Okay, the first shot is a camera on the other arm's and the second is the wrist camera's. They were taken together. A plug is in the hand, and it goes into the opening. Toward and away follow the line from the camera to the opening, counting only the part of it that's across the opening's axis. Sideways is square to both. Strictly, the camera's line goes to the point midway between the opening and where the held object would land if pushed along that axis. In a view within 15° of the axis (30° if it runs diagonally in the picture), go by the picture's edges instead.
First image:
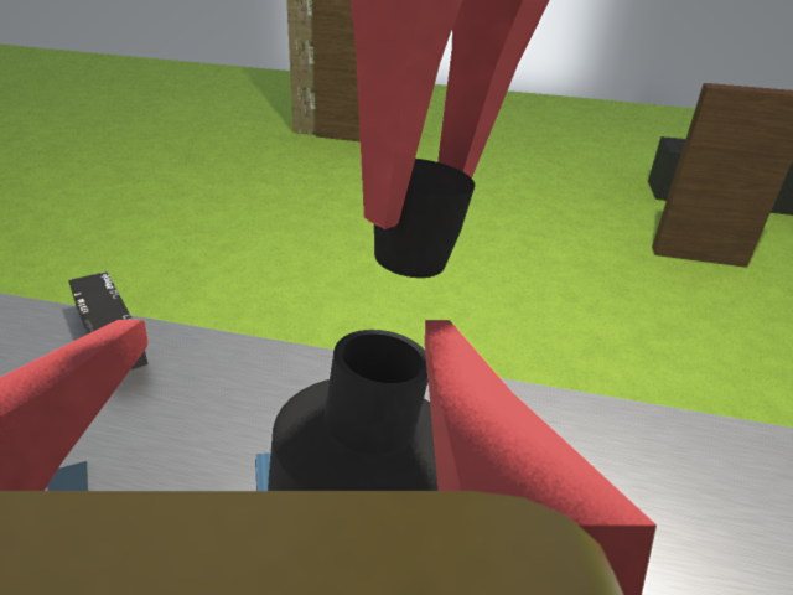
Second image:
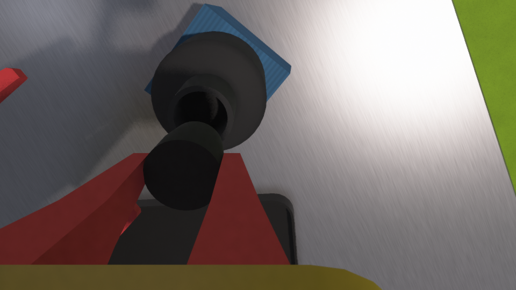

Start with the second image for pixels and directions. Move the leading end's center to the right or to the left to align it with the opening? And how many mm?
4 mm left
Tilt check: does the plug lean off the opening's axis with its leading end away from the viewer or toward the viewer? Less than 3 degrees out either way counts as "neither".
neither
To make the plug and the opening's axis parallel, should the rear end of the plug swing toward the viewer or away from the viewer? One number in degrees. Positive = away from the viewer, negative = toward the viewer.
-2
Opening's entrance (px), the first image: [383, 357]
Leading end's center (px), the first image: [409, 259]
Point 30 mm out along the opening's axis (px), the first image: [396, 291]
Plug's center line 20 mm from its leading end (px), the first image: [420, 208]
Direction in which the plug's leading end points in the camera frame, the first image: [-0.16, 0.83, 0.54]
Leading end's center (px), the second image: [196, 146]
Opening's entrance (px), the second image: [200, 117]
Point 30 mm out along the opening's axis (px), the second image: [192, 136]
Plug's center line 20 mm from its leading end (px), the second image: [188, 164]
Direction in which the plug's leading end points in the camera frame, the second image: [0.04, -0.39, 0.92]
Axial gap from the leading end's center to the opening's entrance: 42 mm
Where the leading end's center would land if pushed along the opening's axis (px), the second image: [207, 118]
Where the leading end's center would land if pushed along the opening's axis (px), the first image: [390, 354]
